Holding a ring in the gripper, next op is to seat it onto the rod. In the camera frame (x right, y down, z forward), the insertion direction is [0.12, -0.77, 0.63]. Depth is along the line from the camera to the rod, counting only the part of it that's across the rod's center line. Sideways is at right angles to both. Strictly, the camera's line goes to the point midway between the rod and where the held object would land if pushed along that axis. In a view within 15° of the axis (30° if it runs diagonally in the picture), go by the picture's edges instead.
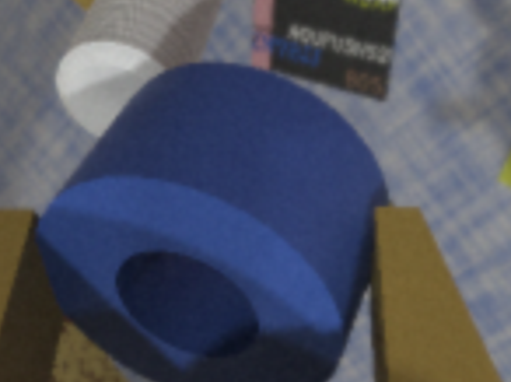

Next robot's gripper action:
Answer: Swing the ring's tail end 10° to the right, pivoting on its leading end. Move the ring 19.9 mm to the left. Then slide it straight on.

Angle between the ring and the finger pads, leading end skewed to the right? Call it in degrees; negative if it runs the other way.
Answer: 17
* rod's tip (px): (115,106)
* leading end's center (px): (251,188)
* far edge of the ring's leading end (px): (214,269)
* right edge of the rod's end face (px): (162,124)
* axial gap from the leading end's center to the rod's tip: 5.9 mm
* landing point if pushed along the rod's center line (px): (258,158)
